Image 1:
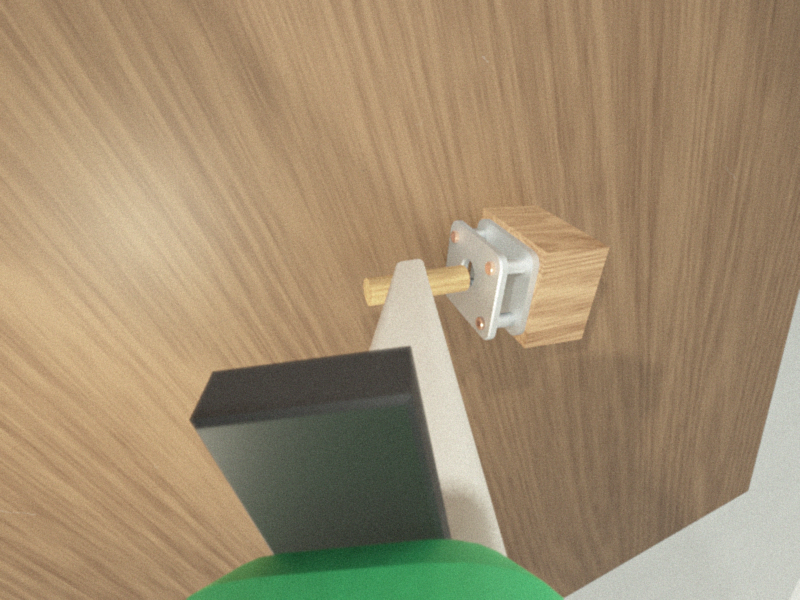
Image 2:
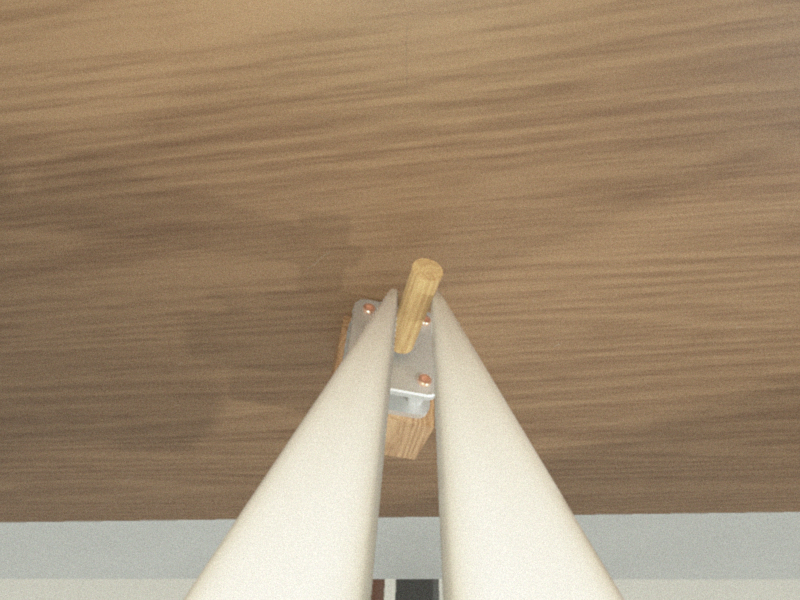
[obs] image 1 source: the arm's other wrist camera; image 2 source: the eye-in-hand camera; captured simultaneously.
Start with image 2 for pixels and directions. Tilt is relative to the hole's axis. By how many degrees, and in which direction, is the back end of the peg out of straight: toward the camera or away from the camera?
2°, toward the camera
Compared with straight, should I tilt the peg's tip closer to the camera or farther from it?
Closer to the camera.
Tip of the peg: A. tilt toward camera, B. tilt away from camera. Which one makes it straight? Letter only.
A
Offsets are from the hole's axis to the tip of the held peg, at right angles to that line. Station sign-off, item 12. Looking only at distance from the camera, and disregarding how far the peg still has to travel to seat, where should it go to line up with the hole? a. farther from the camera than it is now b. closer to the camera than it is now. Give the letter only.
a
